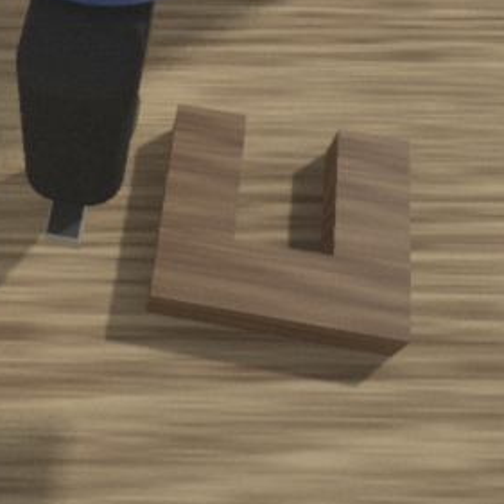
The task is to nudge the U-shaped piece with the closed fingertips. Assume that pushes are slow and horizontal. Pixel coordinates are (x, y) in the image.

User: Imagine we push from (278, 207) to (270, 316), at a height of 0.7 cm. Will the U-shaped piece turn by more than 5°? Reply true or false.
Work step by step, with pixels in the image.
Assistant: In the image, it goes mostly down.
The center of mass is at (279, 236).
The push's line passes through the center of mass.
Pushing down, through the center of mass, slides it with almost no turn.
Answer: false
